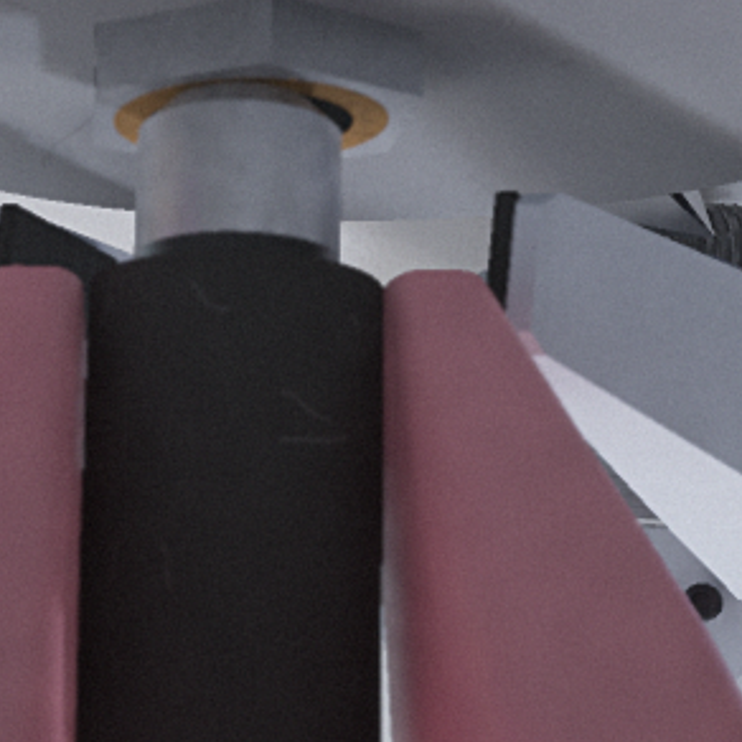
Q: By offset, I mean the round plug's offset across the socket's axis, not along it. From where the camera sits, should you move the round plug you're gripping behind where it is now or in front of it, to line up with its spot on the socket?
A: Behind

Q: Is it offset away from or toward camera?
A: Toward

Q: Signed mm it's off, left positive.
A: 0.8 mm

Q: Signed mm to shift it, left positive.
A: -0.8 mm

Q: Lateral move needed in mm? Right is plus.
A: 0.8 mm

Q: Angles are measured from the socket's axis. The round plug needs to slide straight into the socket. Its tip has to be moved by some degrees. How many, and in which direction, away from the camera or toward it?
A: 3 degrees, toward the camera.

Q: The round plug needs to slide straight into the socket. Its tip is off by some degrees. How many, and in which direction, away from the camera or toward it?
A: 3 degrees, away from the camera.

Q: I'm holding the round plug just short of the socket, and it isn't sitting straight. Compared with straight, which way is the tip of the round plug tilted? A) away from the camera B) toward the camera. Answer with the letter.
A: A
